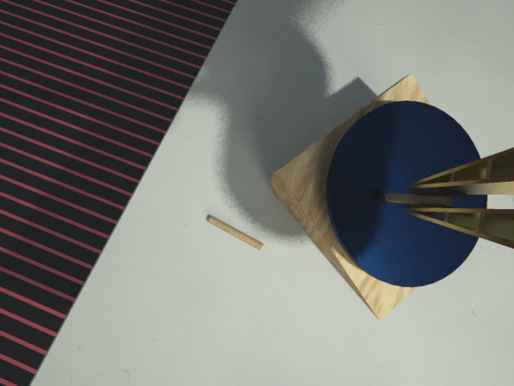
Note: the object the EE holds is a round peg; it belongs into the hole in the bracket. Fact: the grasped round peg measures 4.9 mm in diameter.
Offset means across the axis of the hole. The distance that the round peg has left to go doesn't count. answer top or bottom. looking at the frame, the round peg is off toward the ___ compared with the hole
bottom
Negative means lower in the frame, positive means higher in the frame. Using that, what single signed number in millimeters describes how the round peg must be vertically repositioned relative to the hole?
+2.8 mm
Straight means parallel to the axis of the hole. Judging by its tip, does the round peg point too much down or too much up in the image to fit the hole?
up
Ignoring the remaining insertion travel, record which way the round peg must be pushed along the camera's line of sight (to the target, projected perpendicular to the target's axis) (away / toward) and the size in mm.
Toward, 3.2 mm
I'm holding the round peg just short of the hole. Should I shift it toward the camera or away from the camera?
I should shift it toward the camera.
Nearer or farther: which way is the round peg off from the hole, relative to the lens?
Farther
